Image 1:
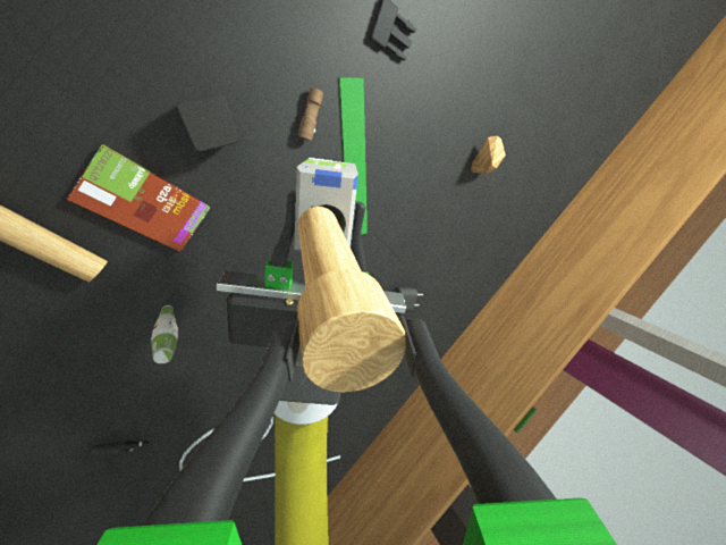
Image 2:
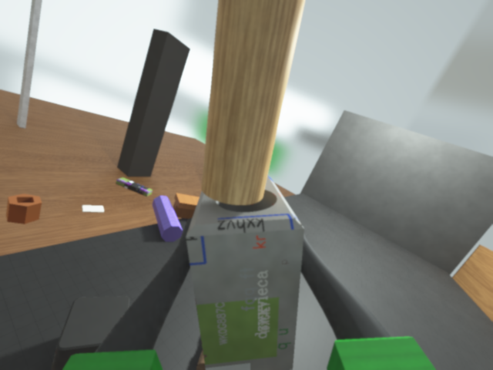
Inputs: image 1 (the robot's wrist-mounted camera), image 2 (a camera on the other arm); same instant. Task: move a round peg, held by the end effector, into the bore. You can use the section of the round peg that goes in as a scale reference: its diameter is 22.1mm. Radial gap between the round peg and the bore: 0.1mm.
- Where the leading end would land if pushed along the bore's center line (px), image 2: (233, 199)
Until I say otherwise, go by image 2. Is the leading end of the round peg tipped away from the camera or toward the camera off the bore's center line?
Away
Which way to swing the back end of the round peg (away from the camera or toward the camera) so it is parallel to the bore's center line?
Away
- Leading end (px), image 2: (232, 190)
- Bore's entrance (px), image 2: (246, 198)
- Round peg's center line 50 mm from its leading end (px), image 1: (329, 265)
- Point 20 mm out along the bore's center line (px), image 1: (324, 234)
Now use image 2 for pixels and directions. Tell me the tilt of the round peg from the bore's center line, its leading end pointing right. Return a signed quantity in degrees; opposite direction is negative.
-11
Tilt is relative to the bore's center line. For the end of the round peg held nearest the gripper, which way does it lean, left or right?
right
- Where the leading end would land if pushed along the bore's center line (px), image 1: (318, 223)
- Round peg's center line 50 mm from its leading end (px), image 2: (258, 21)
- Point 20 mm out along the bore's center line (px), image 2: (245, 143)
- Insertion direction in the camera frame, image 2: [0.03, 0.94, 0.34]
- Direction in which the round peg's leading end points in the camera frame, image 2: [-0.16, 0.92, 0.36]
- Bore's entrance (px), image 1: (326, 223)
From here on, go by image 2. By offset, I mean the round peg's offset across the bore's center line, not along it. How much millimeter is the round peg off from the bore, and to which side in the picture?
4.9 mm to the left
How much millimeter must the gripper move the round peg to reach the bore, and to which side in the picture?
4.9 mm to the right
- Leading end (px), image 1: (317, 225)
